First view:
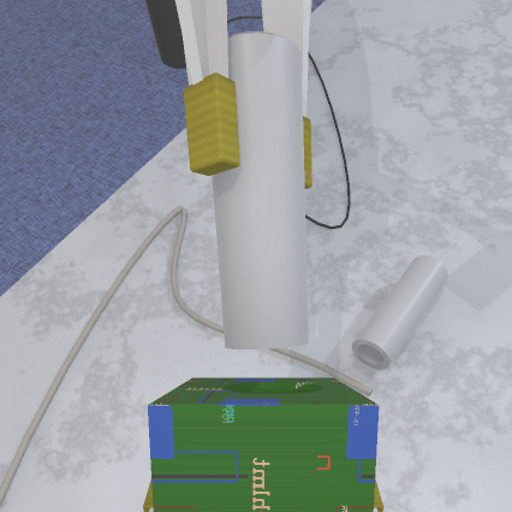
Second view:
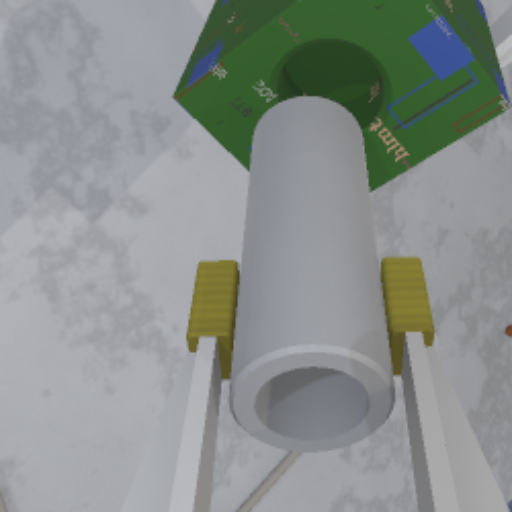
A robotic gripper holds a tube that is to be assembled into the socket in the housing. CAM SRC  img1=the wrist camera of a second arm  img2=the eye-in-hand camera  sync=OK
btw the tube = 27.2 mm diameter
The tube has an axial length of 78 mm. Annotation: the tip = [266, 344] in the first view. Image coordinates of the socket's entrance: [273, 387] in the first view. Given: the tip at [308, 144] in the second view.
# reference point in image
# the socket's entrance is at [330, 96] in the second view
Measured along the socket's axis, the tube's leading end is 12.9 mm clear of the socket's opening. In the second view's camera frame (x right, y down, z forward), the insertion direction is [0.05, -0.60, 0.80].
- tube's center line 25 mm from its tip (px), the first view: [262, 262]
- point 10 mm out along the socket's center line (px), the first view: [273, 354]
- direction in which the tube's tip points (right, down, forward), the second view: [-0.04, -0.60, 0.80]
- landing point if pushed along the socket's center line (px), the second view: [311, 117]
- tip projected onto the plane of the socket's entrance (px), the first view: [266, 384]
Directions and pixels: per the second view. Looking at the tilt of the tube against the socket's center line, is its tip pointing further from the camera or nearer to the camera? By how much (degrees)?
1° further
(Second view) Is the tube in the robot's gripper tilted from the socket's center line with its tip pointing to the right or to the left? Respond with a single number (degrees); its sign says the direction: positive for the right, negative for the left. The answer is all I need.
-5
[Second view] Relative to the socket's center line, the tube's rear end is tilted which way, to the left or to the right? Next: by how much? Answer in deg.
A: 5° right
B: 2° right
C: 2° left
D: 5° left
A
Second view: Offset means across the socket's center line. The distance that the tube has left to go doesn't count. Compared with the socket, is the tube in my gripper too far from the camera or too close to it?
It's too far from the camera.
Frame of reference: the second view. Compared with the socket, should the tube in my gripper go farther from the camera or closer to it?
It should go closer to the camera.
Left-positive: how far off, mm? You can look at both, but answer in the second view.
3.9 mm
